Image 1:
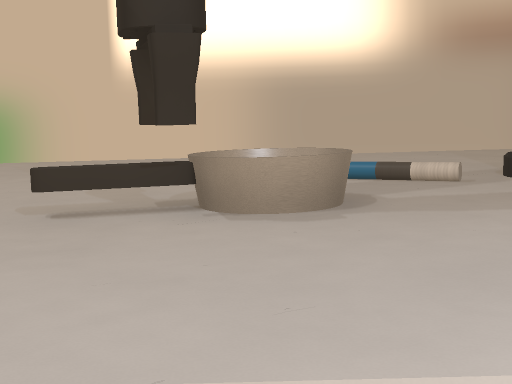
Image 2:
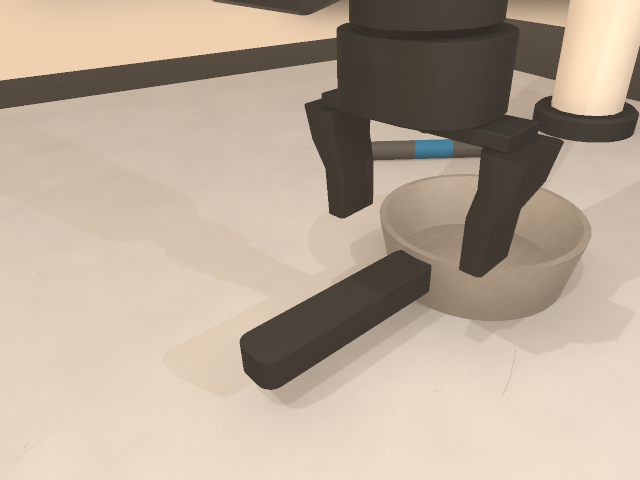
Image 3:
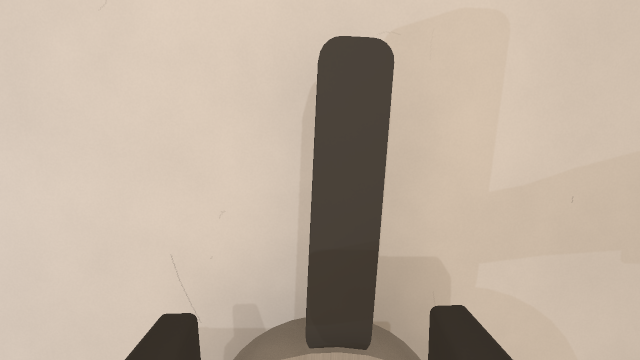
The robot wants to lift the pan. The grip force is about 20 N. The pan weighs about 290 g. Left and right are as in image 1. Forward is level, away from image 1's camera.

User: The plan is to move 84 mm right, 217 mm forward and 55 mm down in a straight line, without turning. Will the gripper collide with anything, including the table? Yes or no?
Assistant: Yes
